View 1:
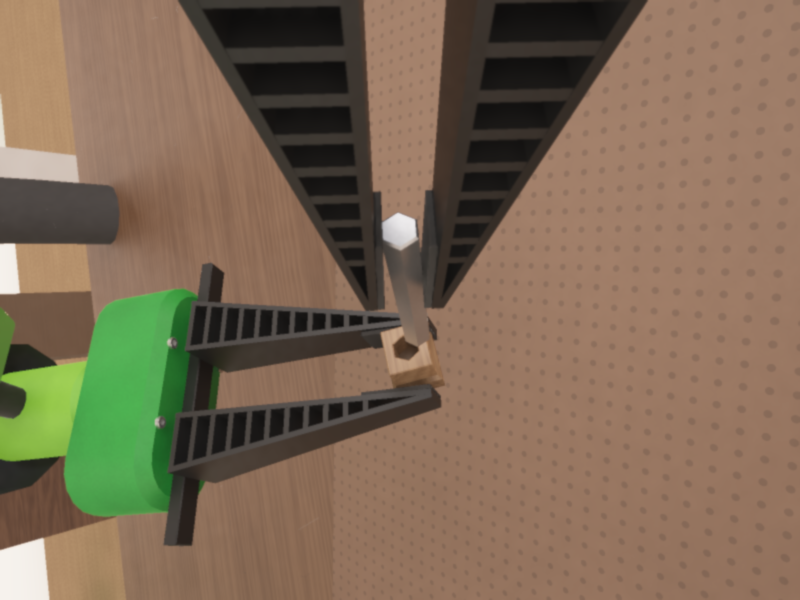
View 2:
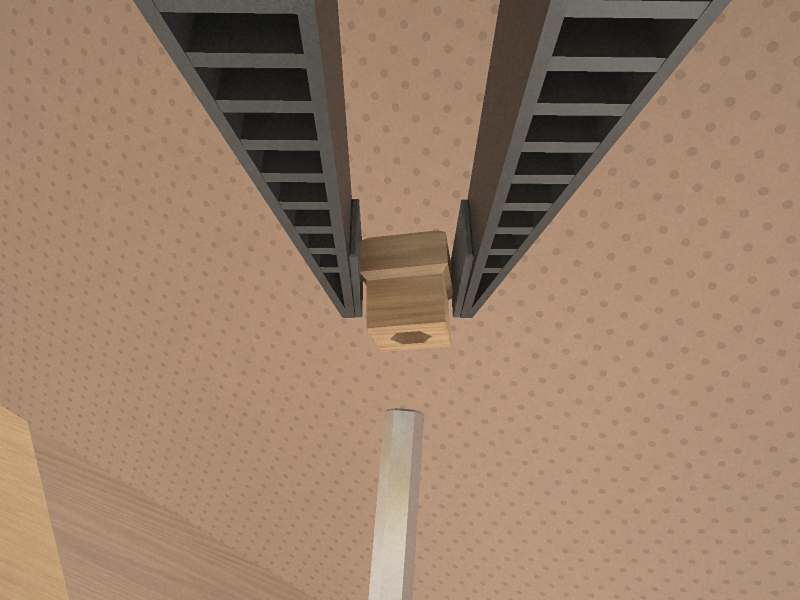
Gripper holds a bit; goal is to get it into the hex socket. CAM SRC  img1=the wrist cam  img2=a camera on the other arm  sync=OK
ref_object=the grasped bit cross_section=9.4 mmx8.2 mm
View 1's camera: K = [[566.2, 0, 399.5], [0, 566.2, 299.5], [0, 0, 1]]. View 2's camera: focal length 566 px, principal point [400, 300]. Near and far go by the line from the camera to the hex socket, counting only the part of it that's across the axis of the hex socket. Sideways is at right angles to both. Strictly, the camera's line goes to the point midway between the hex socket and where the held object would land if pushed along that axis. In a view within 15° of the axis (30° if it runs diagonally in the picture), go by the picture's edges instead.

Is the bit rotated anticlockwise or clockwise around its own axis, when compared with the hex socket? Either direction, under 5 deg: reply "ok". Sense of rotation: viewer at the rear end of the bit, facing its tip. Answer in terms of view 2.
Clockwise

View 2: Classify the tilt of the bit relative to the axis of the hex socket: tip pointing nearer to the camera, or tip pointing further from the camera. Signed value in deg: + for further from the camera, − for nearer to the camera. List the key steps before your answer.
If it were straight, the bit would be seen about 77° from end-on
It's seen about 84° from end-on
Its rear end leans 84 - 77 = 7° further from the camera, so its tip points nearer to the camera
Answer: -7

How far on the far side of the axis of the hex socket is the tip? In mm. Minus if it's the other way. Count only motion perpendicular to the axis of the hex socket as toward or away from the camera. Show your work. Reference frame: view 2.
View 2: tip at [404, 410], hex socket at [410, 338]
View 1: tip at [417, 334], hex socket at [405, 347]
Let g be the gap along the axis, d the offset away from view 2's camera, and s the offset to the right in view 2
s ≈ -2.1 mm
In view 2 it looks 16.8 mm out along the axis: 0.94 g + 0.34 d = 16.8
In view 1 it looks 5.6 mm across the axis (right is positive): 0.93 d + 0.36 s = 5.6
Solving: g = 15.4 mm, d = 6.8 mm
Answer: 6.8

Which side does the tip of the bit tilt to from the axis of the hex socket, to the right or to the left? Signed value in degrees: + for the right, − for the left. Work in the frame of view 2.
6

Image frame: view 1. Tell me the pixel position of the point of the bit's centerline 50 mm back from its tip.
[407, 276]

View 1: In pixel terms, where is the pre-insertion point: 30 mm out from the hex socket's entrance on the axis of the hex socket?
[388, 313]

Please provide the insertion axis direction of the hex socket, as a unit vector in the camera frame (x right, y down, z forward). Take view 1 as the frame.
[0.19, 0.44, 0.88]

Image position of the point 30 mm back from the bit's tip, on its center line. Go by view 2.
[394, 547]

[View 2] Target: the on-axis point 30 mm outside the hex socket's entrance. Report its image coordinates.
[415, 470]

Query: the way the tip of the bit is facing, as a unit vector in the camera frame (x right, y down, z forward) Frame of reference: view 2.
[0.08, -0.95, 0.30]

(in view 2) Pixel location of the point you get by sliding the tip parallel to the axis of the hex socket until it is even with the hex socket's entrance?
[402, 348]

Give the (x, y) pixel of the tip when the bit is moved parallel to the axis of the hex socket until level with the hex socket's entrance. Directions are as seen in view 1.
[424, 350]

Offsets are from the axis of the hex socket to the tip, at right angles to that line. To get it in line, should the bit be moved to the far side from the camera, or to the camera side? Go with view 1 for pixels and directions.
To the far side from the camera, 4.2 mm.

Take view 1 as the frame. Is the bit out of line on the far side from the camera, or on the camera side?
On the camera side, 4.2 mm.
